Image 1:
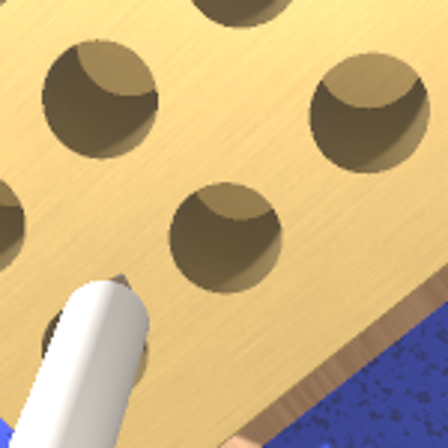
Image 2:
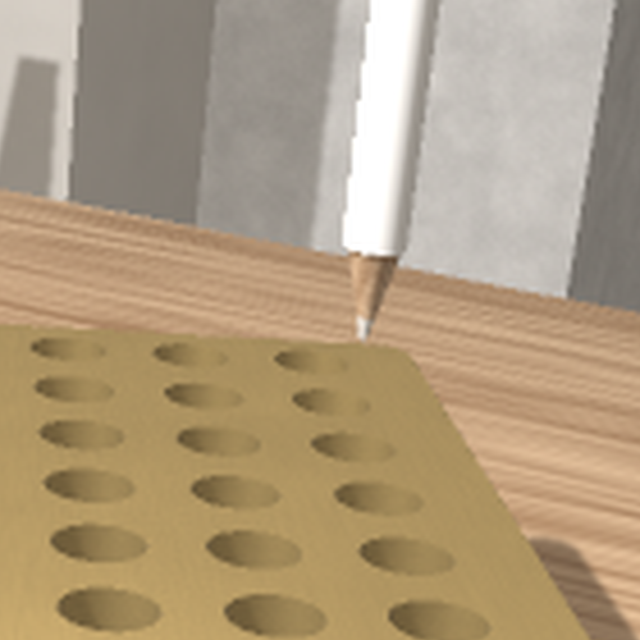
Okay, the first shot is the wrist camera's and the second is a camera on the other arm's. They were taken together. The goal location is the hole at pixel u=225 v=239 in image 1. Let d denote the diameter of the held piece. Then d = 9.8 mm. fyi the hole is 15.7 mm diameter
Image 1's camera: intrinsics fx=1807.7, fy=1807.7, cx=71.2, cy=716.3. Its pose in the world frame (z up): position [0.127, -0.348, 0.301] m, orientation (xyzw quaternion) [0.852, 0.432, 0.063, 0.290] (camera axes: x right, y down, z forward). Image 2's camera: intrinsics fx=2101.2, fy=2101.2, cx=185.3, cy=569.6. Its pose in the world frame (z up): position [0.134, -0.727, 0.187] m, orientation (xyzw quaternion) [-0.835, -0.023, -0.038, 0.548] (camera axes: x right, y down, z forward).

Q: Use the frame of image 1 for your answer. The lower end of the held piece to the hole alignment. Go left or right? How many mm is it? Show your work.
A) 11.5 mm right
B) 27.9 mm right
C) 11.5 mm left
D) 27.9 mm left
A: Leading end at (121, 277), hole at (225, 239)
Gap along the axis ≈ 37.0 mm
Pushed straight in, it lands at (154, 183)
Its miss has a component of 83.8 px left
Scale that way ≈ 7.28 px/mm
Offset = 83.8 / 7.28 = 11.5 mm
So: A
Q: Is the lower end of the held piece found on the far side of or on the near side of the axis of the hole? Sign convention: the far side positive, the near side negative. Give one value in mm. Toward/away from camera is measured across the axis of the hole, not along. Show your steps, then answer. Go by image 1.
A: Image 1: leading end at (121, 277), hole at (225, 239)
Image 2: leading end at (363, 339), hole at (406, 556)
Let g be the gap along the axis, d the offset away from image 1's camera, and s the offset to the right in image 1
s ≈ -11.5 mm
In image 1 it looks 6.8 mm out along the axis: 0.33 g + 0.94 d + 0.06 s = 6.8
In image 2 it looks 32.3 mm out along the axis: 0.93 g - 0.26 d + 0.28 s = 32.3
Solving: g = 36.8 mm, d = -5.0 mm
So: -5.0
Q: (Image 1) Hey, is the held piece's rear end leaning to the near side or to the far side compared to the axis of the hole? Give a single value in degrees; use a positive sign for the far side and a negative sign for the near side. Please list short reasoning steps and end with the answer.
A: If it were straight, the held piece would be seen about 21° from end-on
It's seen about 21° from end-on
Its rear end leans 21 - 21 = 0°
So: 0
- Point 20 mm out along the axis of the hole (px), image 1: (214, 290)
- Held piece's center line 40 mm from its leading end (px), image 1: (74, 414)
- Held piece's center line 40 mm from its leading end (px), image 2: (396, 79)
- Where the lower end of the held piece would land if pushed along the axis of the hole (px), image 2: (335, 558)
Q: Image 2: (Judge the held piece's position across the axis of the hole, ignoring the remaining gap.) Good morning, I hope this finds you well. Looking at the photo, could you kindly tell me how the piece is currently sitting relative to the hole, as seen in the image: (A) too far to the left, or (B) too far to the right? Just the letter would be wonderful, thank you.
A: A
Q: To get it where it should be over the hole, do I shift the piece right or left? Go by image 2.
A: right
